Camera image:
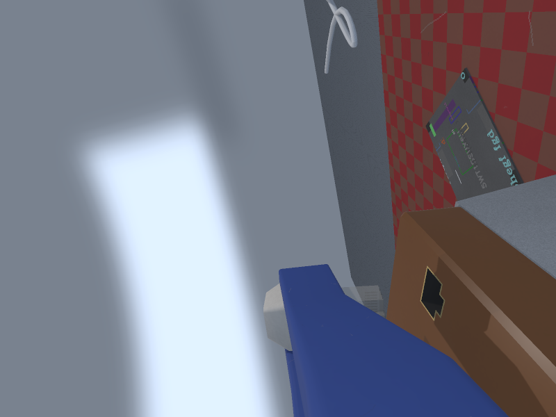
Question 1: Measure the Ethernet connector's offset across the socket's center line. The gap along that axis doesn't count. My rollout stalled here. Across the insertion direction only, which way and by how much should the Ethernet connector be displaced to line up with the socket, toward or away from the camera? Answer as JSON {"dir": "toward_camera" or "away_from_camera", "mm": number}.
{"dir": "toward_camera", "mm": 6}
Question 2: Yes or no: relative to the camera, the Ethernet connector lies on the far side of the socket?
Yes
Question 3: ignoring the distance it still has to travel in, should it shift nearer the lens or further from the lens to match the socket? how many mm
nearer the lens, 6 mm
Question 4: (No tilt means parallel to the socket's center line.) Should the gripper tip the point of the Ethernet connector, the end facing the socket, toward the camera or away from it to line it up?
Away from it
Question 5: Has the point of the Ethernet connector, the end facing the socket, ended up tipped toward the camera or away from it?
Toward the camera
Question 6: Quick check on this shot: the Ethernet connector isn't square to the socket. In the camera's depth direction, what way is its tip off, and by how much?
Toward the camera, 10°
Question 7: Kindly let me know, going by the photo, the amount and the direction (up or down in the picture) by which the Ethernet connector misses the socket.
Down, 3 mm
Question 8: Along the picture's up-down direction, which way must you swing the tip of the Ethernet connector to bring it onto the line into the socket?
Upward
